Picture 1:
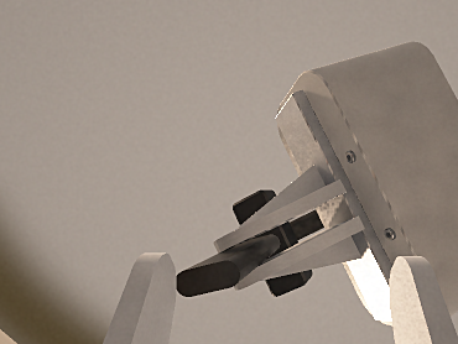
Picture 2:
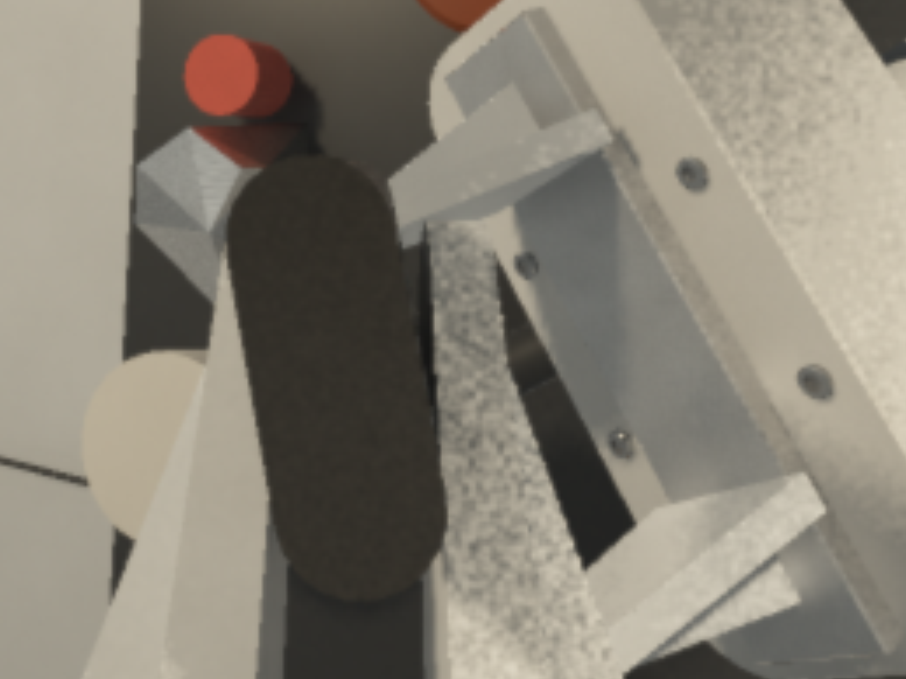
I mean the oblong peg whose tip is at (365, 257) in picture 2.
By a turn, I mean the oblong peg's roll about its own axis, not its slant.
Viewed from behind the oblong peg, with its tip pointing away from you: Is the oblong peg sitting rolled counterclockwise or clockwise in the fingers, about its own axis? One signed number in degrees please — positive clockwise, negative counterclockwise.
-11.5
